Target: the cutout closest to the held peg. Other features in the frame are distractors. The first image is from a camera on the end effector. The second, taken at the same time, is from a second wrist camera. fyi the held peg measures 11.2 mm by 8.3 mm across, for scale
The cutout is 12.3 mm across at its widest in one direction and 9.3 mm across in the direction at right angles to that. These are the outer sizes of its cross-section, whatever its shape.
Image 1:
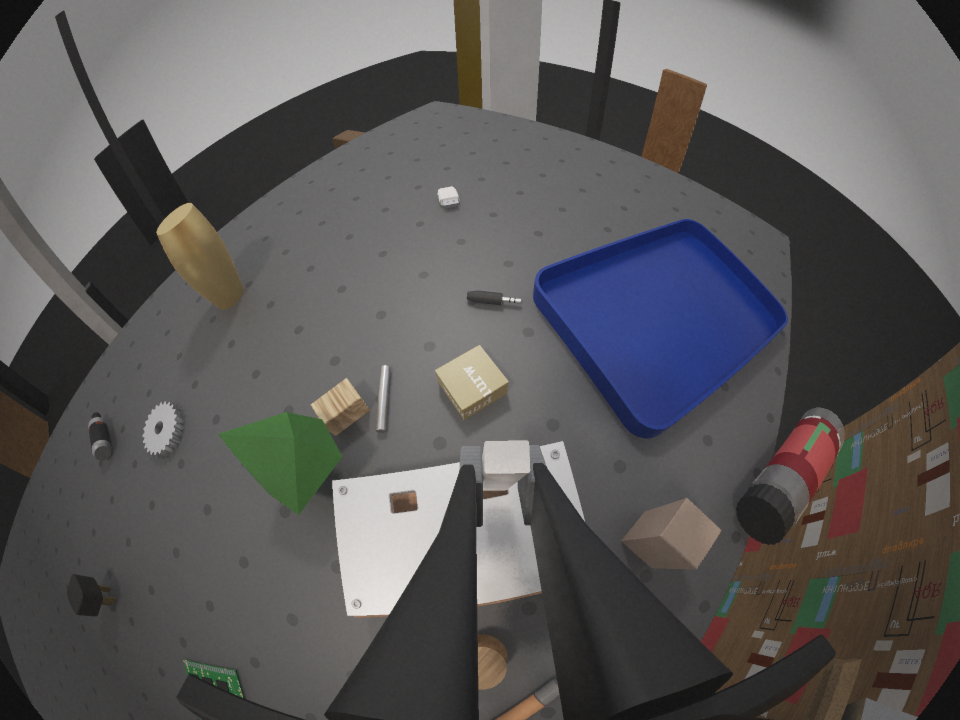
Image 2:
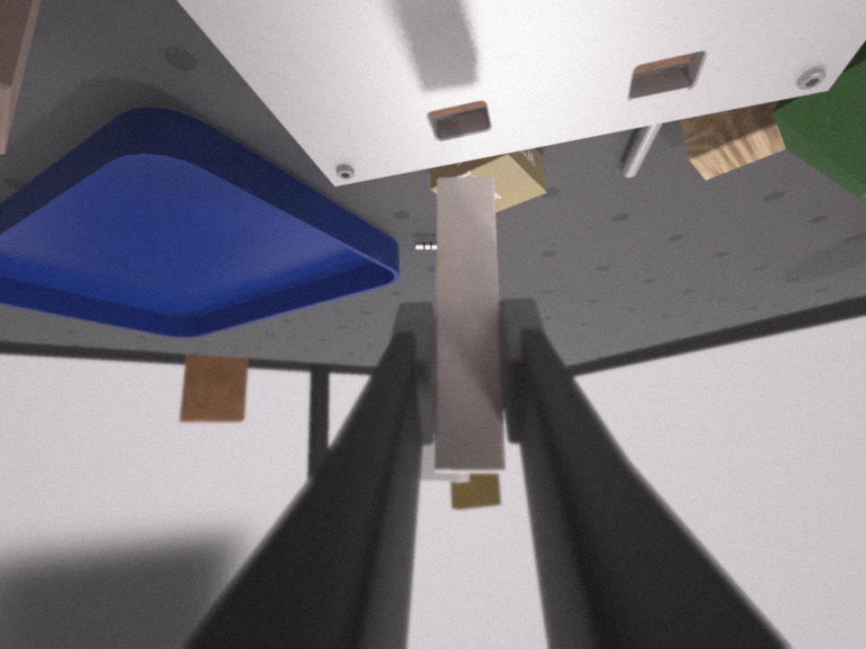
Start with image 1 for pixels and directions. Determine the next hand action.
Tilt the held peg's rear end 3° to the left and 5° toward the top of the picture, pivoting on its tip. Turn it 10° anticlockwise, as seen from its rear end. Then push it straight in.
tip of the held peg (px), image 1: (493, 480)
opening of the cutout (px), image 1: (493, 486)
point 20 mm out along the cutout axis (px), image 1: (494, 478)
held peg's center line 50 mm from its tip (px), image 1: (505, 460)
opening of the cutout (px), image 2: (459, 122)
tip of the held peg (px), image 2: (465, 189)
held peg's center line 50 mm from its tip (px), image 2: (469, 438)
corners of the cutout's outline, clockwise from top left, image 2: (426, 113), (484, 100), (491, 130), (437, 141)
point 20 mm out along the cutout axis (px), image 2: (465, 204)
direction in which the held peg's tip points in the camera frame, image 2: [0.01, -0.94, 0.35]
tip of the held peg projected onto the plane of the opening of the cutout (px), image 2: (460, 121)
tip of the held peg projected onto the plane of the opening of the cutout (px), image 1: (493, 487)
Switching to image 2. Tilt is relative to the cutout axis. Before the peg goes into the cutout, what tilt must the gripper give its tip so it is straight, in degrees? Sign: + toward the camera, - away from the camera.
+5°
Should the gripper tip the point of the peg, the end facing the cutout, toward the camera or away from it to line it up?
Toward the camera
